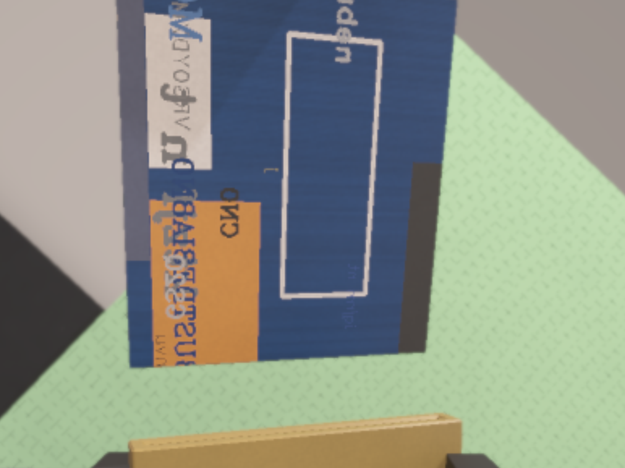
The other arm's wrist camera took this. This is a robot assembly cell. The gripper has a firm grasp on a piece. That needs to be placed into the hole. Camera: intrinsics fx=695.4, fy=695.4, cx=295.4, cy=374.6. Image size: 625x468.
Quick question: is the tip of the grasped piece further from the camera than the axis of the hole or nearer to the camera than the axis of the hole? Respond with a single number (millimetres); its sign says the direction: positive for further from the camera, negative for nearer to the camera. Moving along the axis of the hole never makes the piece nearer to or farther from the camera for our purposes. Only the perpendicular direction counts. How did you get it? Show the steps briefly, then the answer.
Tip at (287, 359), hole at (303, 429)
Gap along the axis ≈ 12.6 mm
Pushed straight in, it lands at (288, 430)
Its miss has a component of 1.0 px nearer to the camera
Scale that way ≈ 1.23 px/mm
Offset = 1.0 / 1.23 = 0.8 mm
Answer: -0.8

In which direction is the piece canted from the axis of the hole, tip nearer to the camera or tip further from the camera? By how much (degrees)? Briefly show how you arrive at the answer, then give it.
If it were straight, the piece would be seen about 83° from end-on
It's seen about 75° from end-on
Its back end leans 83 - 75 = 8° nearer to the camera, so its tip points further from the camera
Answer: further, 8°

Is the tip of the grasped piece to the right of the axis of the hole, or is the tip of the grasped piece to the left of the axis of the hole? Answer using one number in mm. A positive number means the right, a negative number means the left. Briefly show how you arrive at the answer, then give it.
Tip at (287, 359), hole at (303, 429)
Gap along the axis ≈ 12.6 mm
Pushed straight in, it lands at (288, 430)
Its miss has a component of 14.8 px to the left
Scale that way ≈ 5.61 px/mm
Offset = 14.8 / 5.61 = 2.6 mm
Answer: -2.6

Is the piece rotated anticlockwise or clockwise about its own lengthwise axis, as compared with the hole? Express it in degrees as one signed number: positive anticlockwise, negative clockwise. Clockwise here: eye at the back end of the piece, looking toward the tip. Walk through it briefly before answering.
Across its tip, its midline runs from (138, 368) to (418, 352)
Matched to the hole, that would run from (138, 368) to (418, 352)
So it's rolled about 0°
Answer: 0

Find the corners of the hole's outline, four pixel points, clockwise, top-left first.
(146, 441), (436, 415), (442, 417), (148, 444)

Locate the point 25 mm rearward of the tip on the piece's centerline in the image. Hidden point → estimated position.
(291, 213)

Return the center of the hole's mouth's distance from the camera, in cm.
12.5 cm

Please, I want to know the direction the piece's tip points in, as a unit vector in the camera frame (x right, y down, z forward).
[-0.03, 0.96, 0.29]

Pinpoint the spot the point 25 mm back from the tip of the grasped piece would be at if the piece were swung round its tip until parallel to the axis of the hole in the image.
(284, 213)

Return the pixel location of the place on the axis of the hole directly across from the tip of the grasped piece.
(302, 359)
